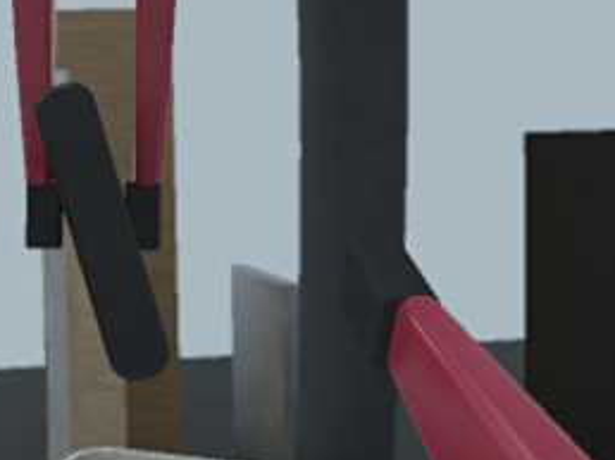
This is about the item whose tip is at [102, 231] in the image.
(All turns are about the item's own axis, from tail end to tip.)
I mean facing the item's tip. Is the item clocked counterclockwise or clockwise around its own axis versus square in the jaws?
counterclockwise
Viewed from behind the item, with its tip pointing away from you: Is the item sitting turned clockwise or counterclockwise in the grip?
clockwise
